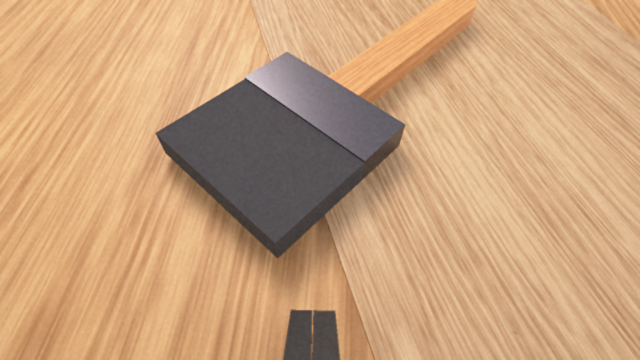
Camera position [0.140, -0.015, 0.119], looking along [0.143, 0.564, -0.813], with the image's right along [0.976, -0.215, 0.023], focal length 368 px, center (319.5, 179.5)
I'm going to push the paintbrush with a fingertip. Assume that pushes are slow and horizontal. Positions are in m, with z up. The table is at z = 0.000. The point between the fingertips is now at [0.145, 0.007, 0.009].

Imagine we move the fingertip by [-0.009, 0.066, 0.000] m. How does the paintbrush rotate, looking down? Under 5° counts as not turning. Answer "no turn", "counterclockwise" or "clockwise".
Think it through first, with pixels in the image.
The push goes from [312, 343] to [253, 164].
In the image, it goes mostly up.
The center of mass is at [332, 102].
The push's line passes left of the center of mass.
Pushing up, left of the center of mass, turns it clockwise.
Answer: clockwise
